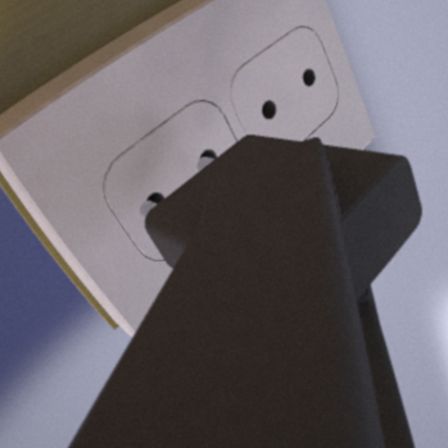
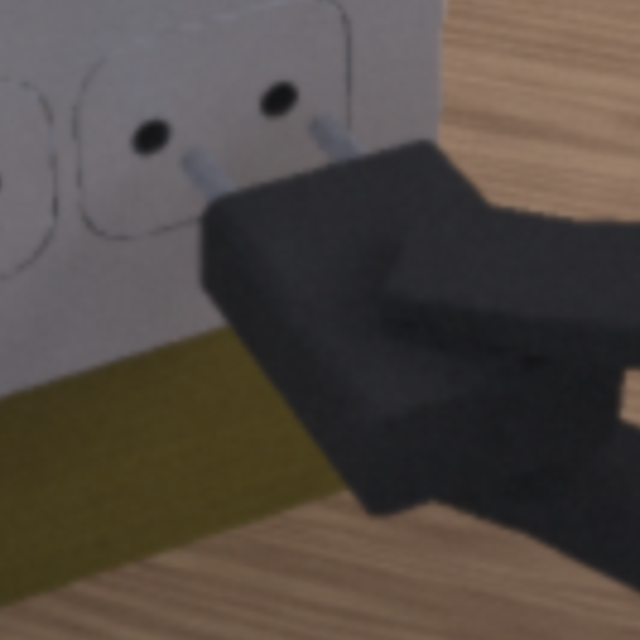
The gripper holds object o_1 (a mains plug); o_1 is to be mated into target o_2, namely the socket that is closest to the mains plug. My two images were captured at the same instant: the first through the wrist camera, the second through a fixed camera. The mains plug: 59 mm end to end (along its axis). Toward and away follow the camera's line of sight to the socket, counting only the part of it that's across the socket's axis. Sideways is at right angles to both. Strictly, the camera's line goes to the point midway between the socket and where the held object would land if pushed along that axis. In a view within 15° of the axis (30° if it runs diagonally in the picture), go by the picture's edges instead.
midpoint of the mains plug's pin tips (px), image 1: [175, 186]
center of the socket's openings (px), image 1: [182, 180]
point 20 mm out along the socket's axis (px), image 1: [227, 194]
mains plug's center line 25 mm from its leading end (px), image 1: [235, 207]
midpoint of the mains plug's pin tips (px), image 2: [258, 141]
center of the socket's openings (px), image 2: [215, 118]
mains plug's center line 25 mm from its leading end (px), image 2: [350, 253]
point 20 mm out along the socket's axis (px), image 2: [286, 205]
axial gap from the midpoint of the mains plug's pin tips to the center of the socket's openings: 4 mm
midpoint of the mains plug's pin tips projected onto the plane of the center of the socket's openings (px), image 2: [243, 123]
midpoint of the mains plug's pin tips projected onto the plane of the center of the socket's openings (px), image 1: [167, 183]

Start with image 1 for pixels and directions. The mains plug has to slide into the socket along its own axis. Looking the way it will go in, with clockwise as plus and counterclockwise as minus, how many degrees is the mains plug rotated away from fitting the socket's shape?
+2°

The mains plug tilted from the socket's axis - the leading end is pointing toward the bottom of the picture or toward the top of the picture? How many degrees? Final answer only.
0 degrees

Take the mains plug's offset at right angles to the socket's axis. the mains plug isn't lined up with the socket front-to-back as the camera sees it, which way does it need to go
back, away from the camera

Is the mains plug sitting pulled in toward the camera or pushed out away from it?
Pulled in toward the camera, 4 mm.
